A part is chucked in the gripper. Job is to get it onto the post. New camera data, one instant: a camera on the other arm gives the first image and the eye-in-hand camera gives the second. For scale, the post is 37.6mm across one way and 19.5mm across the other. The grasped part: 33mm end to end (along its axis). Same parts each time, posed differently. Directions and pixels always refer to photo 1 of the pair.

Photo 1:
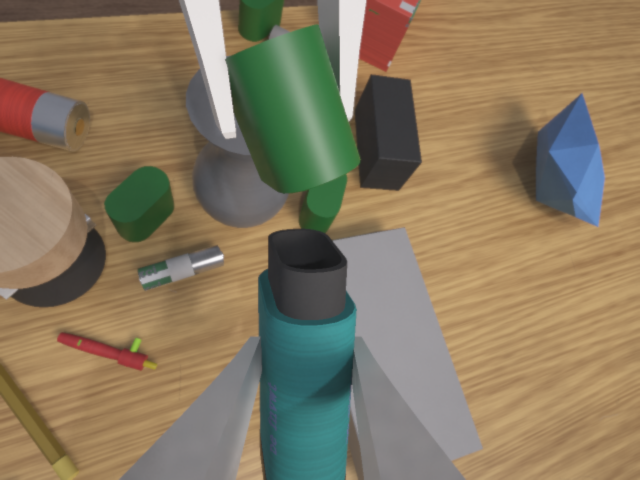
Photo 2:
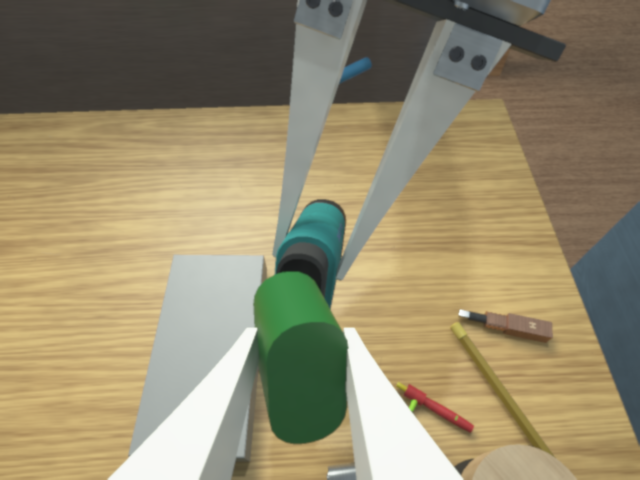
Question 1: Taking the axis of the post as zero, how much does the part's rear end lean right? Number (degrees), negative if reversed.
-21
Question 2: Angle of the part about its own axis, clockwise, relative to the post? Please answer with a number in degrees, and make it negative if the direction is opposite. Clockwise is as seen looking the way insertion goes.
-6
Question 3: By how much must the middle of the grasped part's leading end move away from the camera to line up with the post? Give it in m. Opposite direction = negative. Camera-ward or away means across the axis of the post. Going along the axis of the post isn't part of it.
0.000
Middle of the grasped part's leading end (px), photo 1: (306, 170)
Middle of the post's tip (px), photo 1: (304, 247)

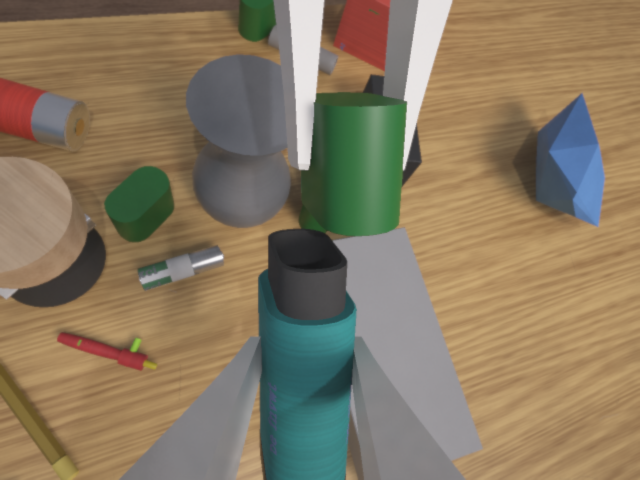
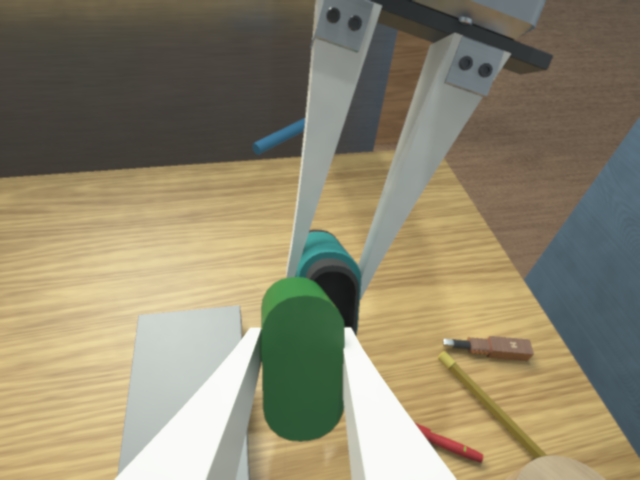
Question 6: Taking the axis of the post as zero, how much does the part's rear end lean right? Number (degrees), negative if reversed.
-2
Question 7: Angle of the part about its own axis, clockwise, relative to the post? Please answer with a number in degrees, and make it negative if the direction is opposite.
-3
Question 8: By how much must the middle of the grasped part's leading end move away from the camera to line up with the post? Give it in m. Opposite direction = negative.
-0.008
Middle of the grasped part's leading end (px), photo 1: (347, 210)
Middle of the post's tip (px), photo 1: (304, 247)

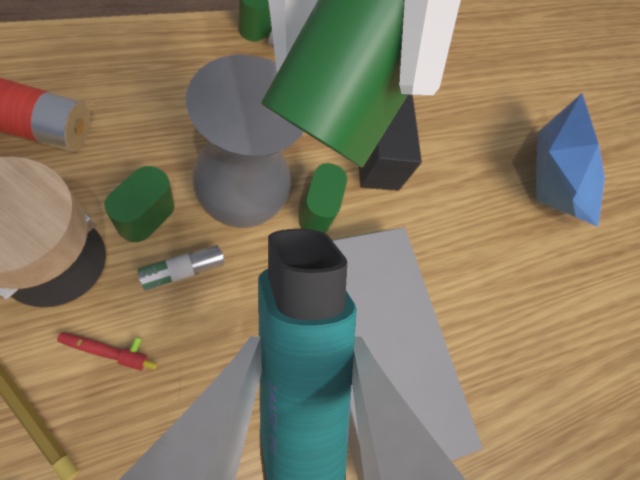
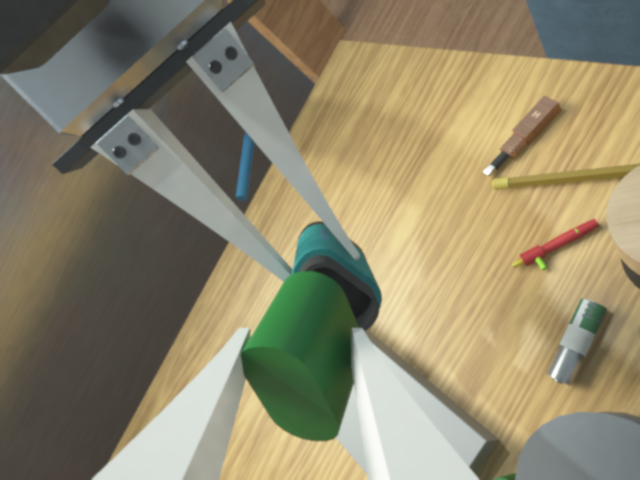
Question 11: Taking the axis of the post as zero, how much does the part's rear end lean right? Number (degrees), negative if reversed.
30
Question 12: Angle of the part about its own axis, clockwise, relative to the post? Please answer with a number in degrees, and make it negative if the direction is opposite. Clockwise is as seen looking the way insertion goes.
35
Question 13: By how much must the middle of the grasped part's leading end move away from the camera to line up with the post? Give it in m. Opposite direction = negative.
0.008
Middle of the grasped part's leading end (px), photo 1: (316, 138)
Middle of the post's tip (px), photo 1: (304, 247)

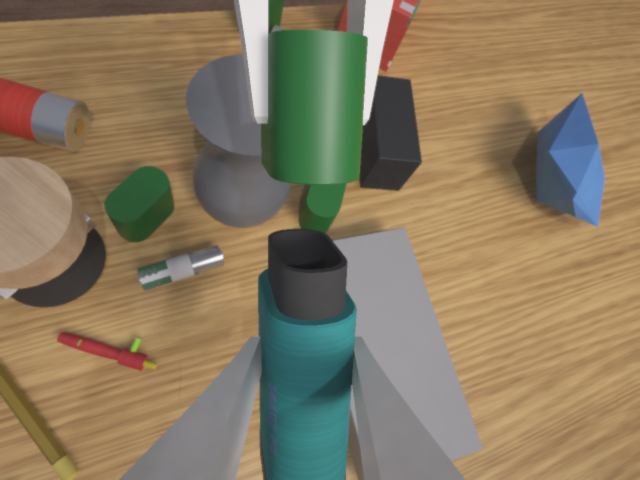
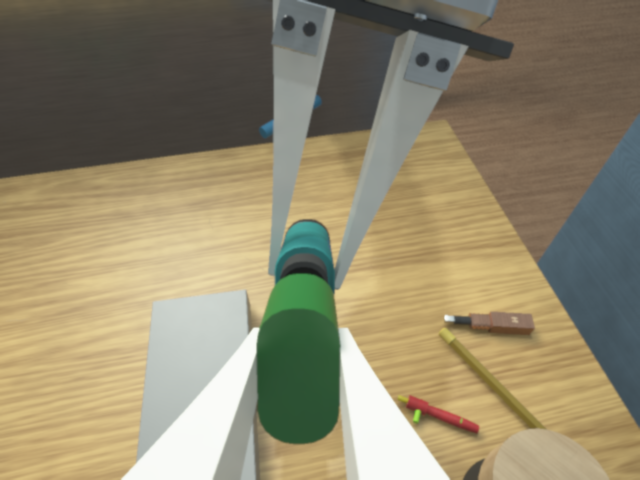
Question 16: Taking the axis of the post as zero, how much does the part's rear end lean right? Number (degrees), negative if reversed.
0
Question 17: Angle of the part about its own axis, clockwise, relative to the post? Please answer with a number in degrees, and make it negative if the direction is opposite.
0
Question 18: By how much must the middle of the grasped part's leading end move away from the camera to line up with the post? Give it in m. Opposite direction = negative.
0.000
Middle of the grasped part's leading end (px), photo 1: (306, 170)
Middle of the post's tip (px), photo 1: (304, 247)

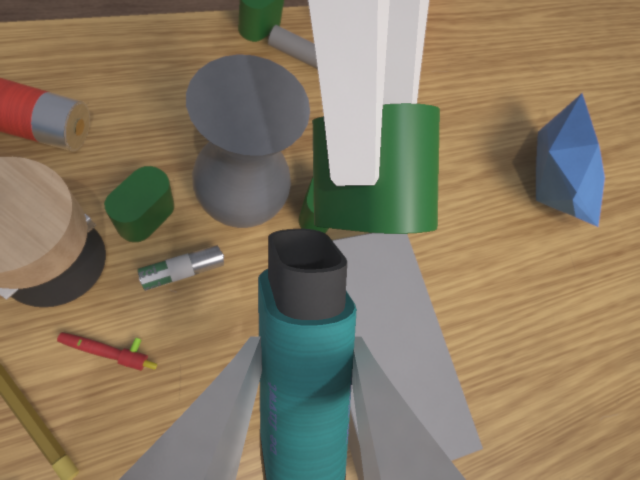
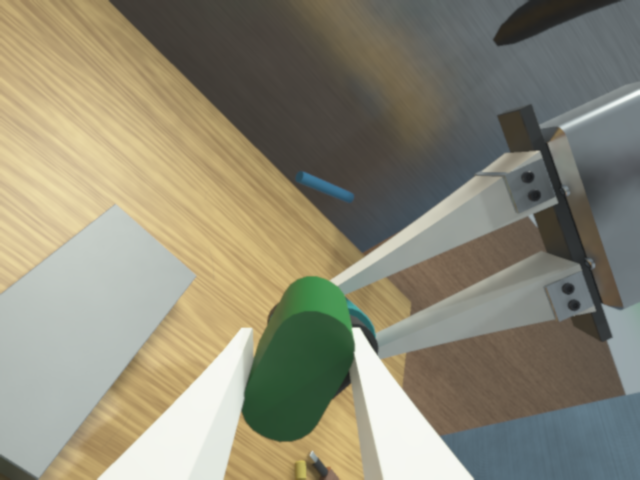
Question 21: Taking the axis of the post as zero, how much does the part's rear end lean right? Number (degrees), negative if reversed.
-3
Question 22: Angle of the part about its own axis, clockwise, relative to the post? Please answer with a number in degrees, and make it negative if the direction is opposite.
-25
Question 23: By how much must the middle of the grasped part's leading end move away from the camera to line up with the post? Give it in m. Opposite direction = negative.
-0.006
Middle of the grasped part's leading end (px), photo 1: (371, 227)
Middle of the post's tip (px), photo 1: (304, 247)

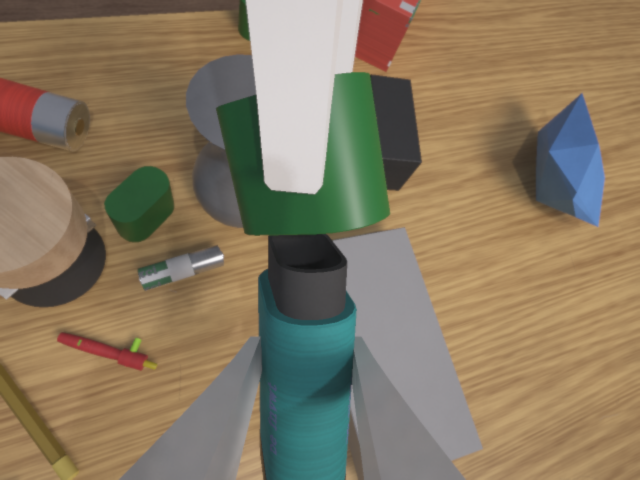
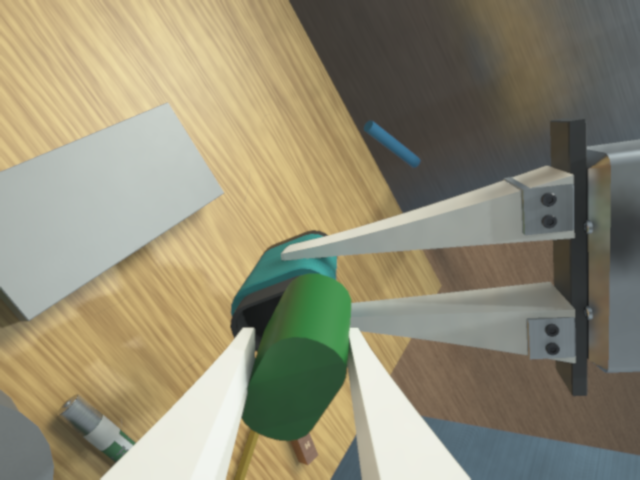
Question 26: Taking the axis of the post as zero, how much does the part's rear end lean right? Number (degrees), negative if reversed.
-12
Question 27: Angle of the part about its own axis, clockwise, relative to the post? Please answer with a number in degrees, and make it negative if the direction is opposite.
-42
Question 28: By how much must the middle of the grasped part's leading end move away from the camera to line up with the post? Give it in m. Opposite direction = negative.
0.012
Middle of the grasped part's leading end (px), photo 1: (313, 223)
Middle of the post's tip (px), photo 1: (304, 247)
